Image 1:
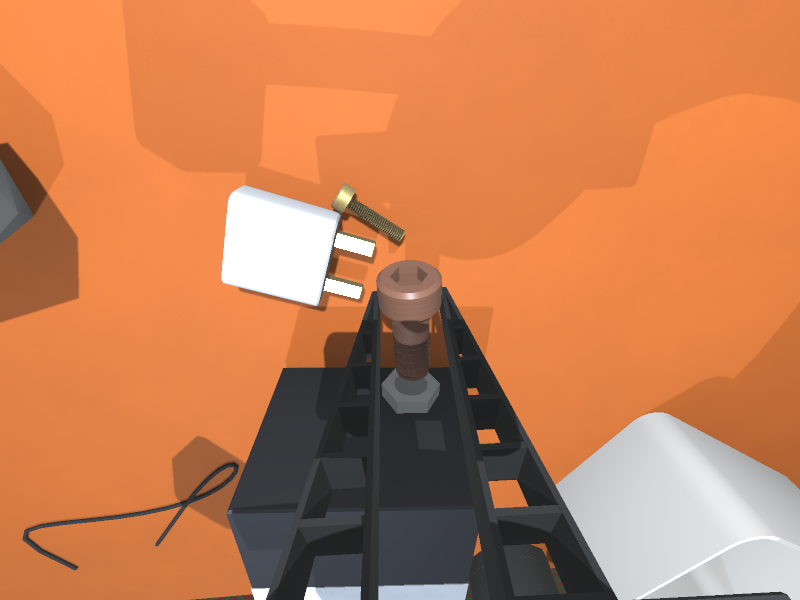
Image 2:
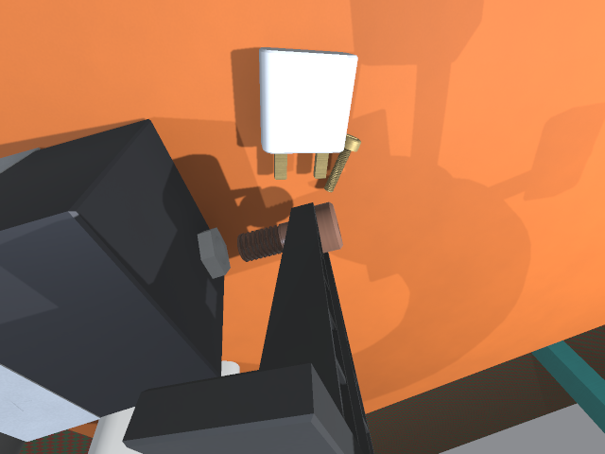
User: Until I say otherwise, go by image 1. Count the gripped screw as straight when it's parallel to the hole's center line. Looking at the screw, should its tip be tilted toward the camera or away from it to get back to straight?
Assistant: toward
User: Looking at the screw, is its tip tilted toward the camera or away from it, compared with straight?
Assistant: away
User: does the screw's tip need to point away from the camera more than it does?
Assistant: no
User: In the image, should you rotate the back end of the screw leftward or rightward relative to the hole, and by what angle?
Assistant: Rightward, 3°
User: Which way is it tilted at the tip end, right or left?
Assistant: right
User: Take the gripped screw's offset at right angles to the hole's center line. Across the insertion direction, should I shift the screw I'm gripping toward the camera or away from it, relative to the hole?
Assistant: I should shift it away from the camera.
